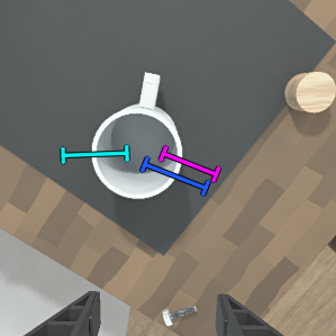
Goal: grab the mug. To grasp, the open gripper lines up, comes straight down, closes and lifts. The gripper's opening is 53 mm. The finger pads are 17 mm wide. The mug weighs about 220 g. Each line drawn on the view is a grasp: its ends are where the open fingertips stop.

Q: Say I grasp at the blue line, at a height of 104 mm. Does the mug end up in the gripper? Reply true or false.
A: false
